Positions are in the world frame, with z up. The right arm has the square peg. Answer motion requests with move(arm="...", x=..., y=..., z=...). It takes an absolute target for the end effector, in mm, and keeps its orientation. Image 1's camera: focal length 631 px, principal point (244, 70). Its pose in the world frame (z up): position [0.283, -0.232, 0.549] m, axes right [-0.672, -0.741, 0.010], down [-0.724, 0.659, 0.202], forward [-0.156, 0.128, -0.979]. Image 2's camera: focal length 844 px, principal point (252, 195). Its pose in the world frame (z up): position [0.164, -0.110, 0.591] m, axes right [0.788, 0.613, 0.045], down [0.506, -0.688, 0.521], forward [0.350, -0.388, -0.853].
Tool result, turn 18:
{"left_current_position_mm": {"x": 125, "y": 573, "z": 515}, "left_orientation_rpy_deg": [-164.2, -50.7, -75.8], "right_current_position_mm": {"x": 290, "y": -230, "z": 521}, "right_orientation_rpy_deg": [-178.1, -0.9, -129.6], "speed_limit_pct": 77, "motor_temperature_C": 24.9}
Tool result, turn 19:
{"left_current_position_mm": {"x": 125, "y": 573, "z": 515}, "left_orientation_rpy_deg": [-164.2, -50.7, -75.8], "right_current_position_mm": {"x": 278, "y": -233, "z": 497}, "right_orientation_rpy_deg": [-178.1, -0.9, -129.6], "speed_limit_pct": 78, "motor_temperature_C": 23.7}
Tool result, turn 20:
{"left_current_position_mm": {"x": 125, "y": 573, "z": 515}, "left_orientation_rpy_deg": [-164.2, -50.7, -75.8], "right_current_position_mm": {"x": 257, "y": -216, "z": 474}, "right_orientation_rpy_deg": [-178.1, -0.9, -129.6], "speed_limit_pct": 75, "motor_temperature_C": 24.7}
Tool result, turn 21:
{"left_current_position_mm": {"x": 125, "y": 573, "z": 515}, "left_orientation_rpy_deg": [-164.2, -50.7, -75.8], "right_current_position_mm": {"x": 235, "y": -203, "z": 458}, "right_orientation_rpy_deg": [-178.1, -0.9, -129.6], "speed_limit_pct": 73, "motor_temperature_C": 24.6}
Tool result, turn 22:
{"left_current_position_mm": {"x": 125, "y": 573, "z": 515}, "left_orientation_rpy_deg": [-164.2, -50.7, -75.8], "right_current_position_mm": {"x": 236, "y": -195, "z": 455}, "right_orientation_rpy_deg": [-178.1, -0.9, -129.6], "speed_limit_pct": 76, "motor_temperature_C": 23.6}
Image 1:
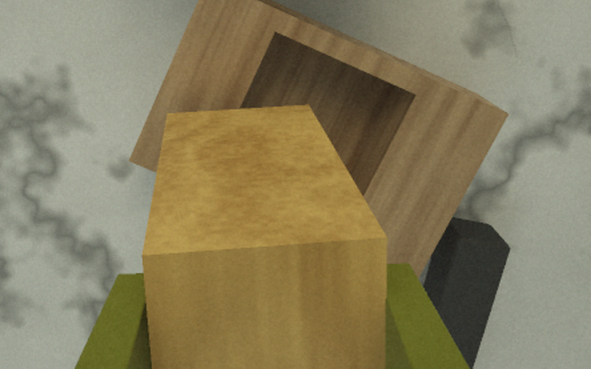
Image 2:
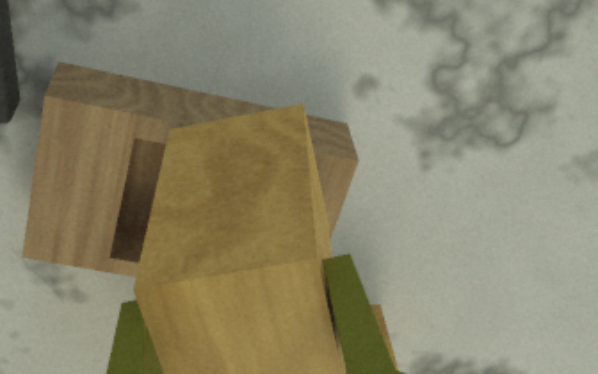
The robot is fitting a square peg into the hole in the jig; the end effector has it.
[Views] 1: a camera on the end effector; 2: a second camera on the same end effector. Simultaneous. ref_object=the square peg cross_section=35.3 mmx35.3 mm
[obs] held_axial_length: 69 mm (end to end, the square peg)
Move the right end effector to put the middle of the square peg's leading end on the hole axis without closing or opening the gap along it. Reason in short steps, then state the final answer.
Now at {"x": 236, "y": -195, "z": 455}
Move by {"x": -5, "y": -21, "z": 0}
x: 236 - 5 = 231
y: -195 - 21 = -216
z: 455 + 0 = 455
=> move(arm="right", x=231, y=-216, z=455)

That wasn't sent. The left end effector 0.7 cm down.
move(arm="left", x=125, y=573, z=508)
